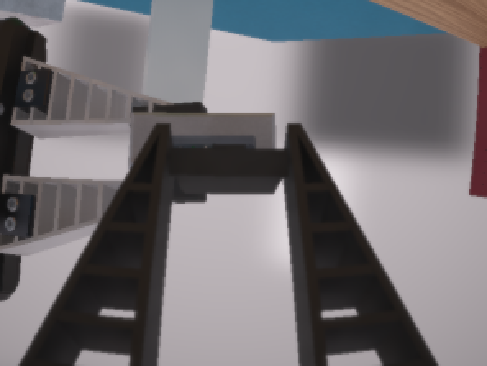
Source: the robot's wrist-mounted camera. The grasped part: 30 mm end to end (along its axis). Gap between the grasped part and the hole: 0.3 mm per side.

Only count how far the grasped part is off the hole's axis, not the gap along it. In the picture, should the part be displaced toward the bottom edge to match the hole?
No

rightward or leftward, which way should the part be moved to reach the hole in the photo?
leftward

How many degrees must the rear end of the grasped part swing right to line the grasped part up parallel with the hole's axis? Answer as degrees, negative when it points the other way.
0

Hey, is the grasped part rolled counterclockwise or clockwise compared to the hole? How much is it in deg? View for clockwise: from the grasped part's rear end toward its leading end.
1° clockwise

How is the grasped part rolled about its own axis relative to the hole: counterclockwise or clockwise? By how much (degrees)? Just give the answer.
1° clockwise
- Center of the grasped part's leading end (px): (229, 184)
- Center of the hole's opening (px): (211, 146)
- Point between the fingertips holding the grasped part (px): (228, 147)
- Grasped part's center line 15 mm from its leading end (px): (228, 174)
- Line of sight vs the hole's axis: 15°
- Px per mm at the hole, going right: 3.1
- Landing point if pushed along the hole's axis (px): (229, 186)
